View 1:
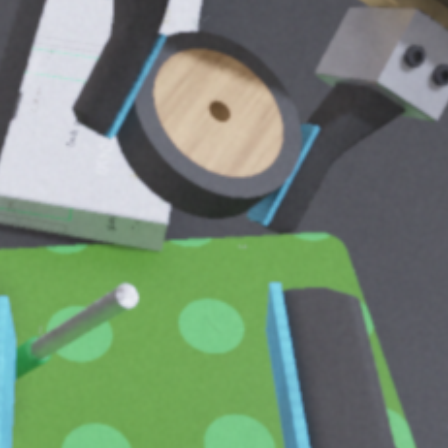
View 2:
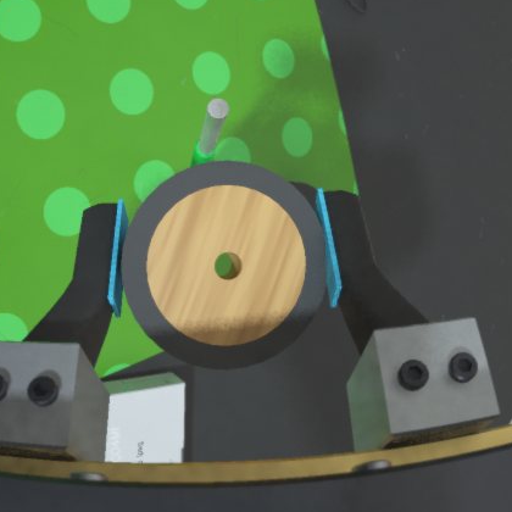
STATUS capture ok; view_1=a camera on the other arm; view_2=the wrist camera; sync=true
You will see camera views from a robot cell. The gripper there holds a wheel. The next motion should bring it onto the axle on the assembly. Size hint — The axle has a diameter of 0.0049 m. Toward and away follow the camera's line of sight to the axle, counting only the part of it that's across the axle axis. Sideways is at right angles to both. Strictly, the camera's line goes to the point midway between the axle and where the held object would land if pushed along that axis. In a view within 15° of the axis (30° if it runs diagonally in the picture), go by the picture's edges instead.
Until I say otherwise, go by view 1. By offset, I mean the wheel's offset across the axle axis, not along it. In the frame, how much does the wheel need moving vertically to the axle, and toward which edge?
18.5 mm, toward the bottom edge
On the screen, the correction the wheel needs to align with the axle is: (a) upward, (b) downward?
(b) downward
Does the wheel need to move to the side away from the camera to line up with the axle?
No
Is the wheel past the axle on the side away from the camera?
Yes
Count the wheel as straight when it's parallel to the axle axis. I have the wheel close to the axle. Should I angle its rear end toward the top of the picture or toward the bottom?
Bottom
